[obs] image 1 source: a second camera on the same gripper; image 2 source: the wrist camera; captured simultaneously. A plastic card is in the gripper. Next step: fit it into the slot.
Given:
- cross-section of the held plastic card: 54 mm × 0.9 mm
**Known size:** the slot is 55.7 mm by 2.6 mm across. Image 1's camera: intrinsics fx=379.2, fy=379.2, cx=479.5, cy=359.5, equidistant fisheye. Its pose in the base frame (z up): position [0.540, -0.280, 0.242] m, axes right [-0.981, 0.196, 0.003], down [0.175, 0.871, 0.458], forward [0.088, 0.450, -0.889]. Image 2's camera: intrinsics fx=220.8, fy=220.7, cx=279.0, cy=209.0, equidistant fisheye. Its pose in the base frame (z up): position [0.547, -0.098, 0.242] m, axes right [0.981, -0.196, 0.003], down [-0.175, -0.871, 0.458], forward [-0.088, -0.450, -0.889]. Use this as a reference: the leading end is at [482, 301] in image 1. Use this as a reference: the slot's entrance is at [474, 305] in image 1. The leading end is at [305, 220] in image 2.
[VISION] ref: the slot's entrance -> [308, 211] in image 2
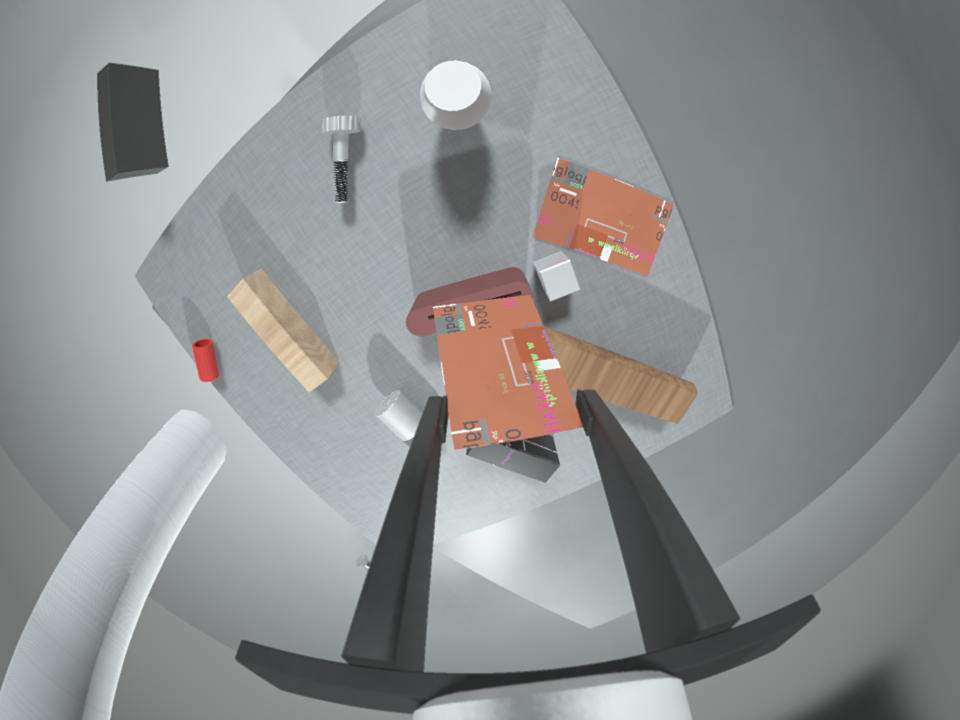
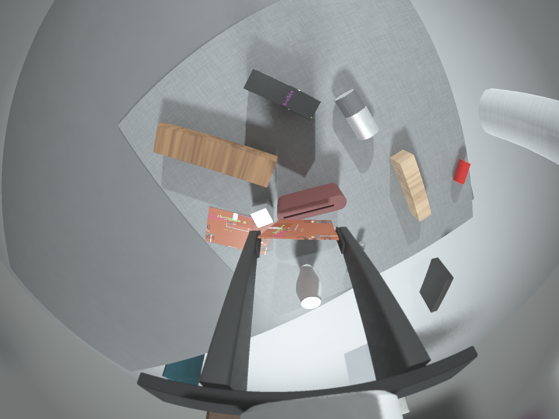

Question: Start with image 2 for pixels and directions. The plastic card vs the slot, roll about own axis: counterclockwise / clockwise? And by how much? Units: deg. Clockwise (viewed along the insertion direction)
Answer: Clockwise, 13.5 degrees
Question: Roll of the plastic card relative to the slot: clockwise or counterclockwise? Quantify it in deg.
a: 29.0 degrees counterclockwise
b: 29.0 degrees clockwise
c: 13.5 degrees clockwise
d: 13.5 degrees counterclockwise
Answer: c
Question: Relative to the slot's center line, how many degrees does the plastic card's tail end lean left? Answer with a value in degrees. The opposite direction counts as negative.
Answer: 4.3
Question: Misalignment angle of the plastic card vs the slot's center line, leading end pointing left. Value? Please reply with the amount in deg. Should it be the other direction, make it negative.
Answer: -4.3
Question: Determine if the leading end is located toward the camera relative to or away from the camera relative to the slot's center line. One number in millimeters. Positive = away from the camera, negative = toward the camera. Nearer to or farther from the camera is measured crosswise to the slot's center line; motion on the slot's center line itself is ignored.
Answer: 4.0
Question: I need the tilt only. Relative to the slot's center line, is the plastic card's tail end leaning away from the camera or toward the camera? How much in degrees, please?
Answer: Toward, 23.5 degrees
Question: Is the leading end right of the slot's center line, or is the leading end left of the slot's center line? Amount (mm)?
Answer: Left, 5.9 mm
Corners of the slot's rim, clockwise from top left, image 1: [427, 316], [520, 290], [521, 294], [428, 320]
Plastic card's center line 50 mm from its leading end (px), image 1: [502, 371]
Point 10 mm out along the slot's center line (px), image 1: [473, 311]
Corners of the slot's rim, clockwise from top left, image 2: [283, 217], [333, 204], [334, 206], [283, 219]
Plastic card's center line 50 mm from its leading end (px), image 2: [301, 228]
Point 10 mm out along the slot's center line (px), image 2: [310, 216]
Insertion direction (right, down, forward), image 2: [0.00, -0.46, 0.89]
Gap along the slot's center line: 8.4 mm
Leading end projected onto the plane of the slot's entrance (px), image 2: [304, 216]
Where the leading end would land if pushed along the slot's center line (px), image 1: [482, 296]
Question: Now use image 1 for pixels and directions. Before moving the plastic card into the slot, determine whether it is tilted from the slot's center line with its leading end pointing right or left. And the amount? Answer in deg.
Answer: Left, 10.1 degrees
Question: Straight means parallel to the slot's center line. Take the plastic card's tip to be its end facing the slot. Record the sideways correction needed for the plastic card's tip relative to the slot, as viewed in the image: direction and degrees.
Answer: Right, 10.1°
